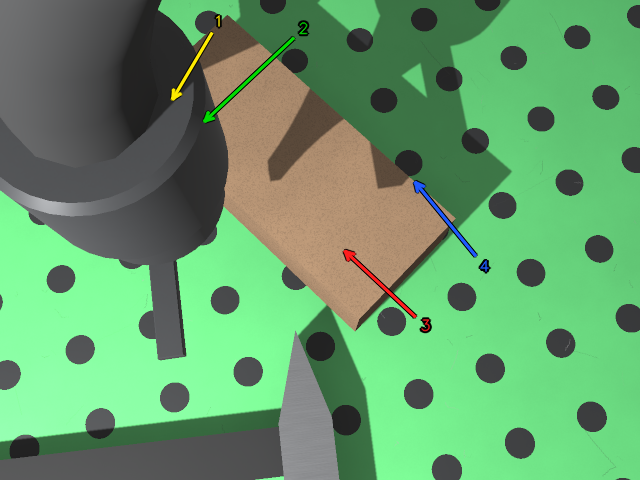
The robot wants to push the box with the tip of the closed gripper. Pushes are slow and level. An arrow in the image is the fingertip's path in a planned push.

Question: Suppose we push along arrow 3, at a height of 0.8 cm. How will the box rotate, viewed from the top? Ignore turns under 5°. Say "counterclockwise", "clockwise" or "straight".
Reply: straight
